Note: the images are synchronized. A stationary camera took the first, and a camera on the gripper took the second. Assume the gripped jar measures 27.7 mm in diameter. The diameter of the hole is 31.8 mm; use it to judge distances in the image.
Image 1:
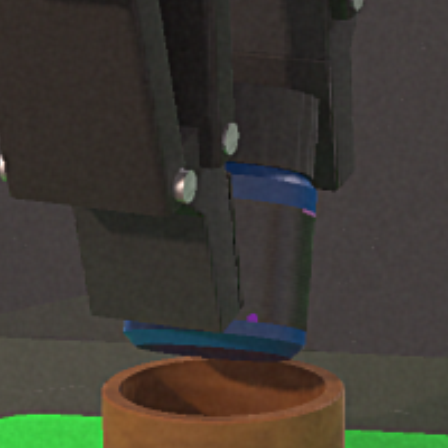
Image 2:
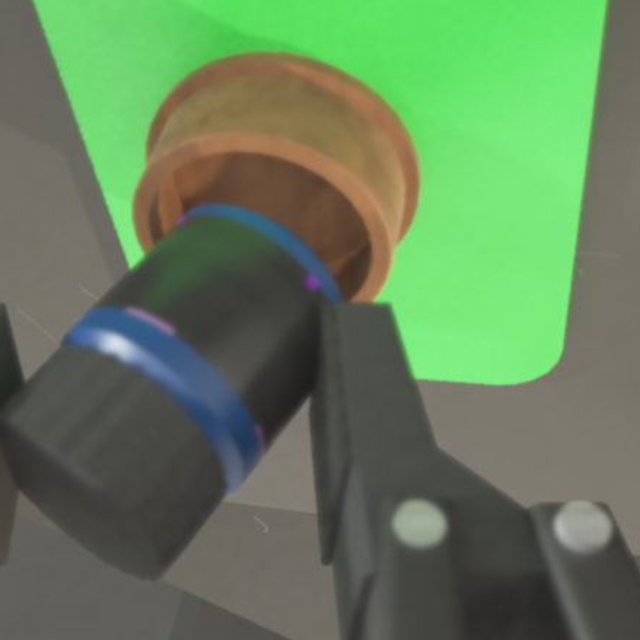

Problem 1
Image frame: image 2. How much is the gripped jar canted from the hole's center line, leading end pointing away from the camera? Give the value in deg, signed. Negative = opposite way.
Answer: -7

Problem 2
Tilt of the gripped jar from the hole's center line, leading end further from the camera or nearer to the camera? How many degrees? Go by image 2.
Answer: nearer, 7°

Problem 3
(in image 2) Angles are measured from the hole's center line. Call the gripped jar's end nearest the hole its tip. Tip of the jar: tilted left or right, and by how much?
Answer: Right by 20°

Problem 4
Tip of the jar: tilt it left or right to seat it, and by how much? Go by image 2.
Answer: Left by 20°

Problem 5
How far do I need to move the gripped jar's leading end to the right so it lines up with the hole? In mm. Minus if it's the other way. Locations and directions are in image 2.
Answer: -3

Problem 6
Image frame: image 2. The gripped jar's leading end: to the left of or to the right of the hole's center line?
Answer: right

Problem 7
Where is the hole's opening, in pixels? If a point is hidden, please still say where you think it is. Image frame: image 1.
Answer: [222, 386]

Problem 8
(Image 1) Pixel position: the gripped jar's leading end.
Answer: [212, 352]

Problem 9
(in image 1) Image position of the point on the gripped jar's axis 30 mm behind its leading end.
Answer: [228, 158]

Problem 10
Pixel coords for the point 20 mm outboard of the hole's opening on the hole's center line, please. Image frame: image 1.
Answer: [220, 260]

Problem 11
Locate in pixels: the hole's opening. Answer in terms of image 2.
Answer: [257, 244]

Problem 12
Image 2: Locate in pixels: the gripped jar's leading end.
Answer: [266, 279]

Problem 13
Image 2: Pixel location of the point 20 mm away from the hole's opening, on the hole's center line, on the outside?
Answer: [221, 353]

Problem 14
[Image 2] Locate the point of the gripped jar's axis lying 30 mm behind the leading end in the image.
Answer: [126, 440]

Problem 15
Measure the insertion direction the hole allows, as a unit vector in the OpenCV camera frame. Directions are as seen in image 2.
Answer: [0.25, -0.74, 0.63]

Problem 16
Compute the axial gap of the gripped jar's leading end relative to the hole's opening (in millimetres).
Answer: 6 mm

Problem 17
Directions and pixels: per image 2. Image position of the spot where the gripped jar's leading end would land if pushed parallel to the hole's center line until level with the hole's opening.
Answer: [276, 249]

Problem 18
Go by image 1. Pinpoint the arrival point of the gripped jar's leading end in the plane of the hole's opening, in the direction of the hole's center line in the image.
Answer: [213, 390]

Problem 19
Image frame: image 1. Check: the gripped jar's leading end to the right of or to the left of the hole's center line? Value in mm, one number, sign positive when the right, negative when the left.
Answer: -1

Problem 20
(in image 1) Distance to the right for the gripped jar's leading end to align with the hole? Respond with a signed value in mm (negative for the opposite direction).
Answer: 1

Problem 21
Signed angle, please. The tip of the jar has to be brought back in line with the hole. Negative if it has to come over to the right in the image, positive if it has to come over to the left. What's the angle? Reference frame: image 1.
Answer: -6°

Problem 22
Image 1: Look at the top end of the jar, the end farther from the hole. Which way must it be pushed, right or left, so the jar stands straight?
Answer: Left
